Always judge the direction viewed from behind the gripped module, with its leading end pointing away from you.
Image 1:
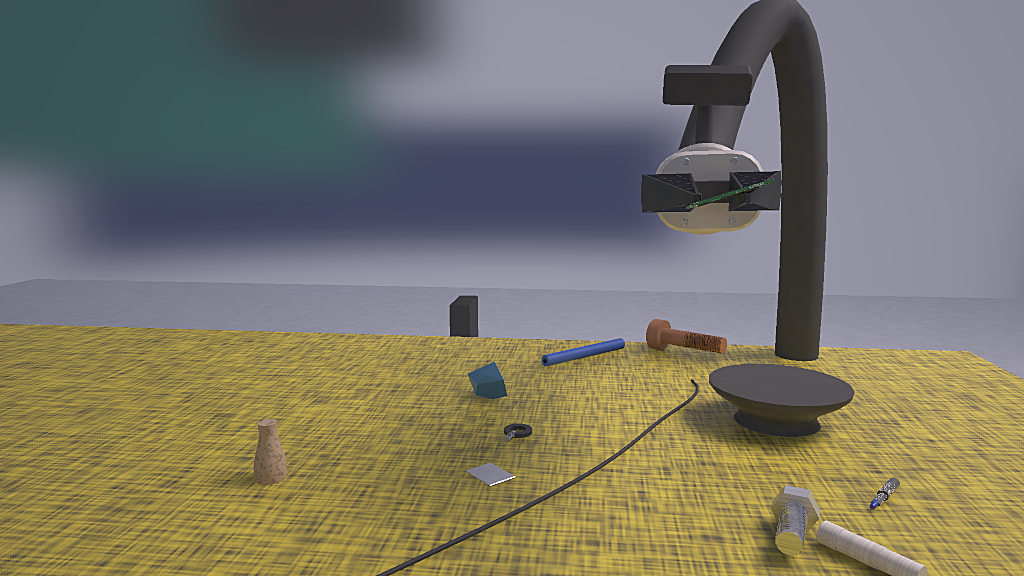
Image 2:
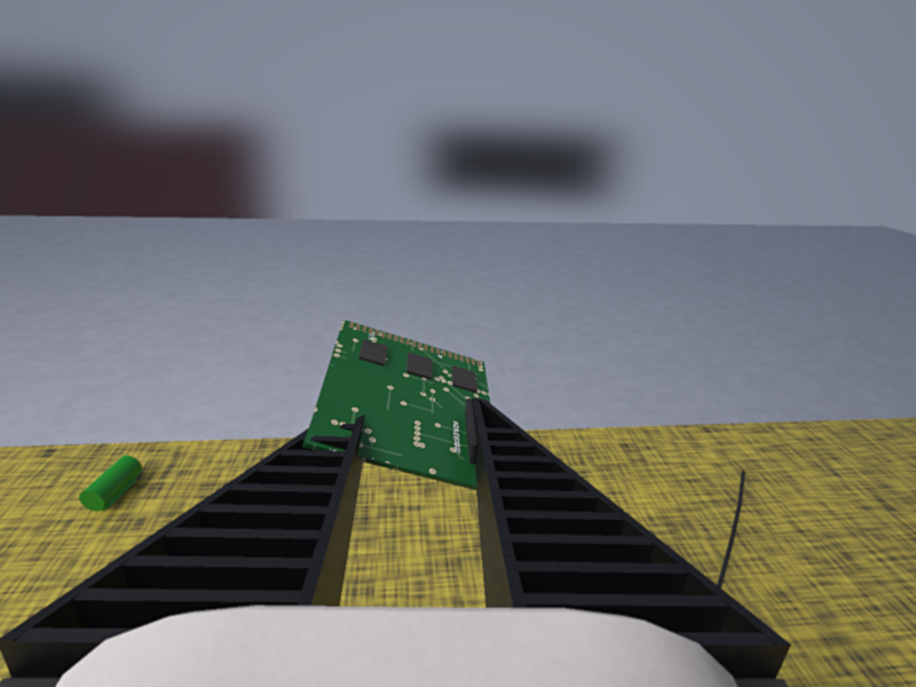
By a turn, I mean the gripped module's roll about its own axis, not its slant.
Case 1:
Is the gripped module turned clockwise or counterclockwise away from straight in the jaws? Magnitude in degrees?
clockwise, 17°

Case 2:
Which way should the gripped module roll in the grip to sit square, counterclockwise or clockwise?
counterclockwise
